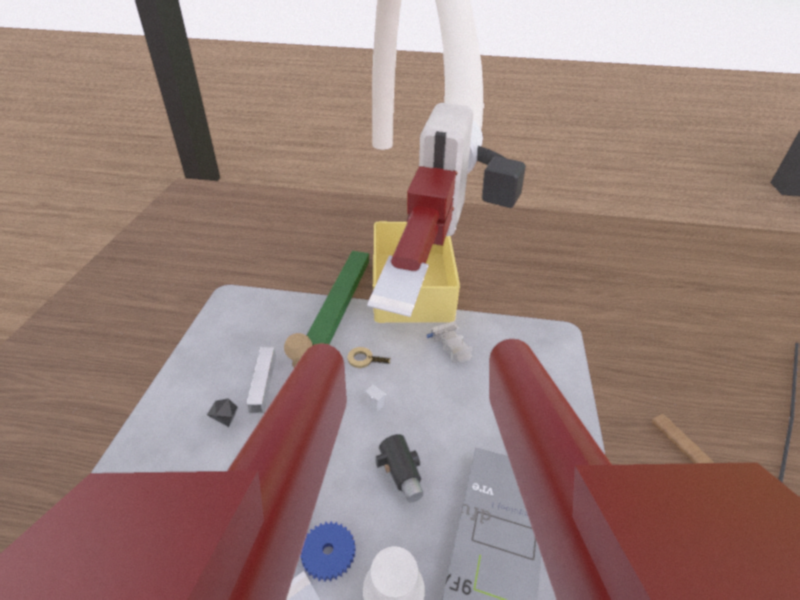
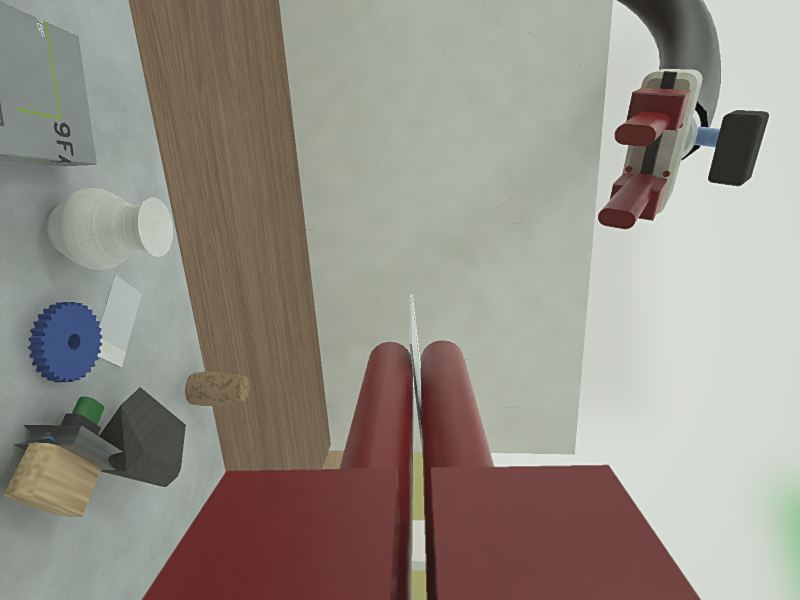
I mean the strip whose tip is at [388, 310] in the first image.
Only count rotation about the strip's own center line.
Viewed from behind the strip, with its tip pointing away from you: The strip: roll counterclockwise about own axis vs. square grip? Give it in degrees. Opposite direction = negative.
4.3
